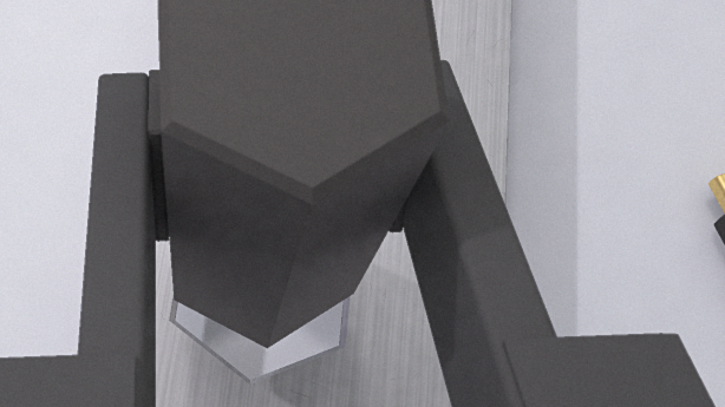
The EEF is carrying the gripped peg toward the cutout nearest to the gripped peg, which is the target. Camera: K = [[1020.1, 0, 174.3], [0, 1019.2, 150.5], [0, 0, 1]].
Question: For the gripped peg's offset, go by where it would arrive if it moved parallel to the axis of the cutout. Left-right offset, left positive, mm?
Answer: 1.5 mm
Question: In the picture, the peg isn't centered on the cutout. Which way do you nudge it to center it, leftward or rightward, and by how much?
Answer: Rightward, 1.5 mm
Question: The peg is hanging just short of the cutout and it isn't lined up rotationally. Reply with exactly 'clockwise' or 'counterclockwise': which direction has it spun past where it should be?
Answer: counterclockwise
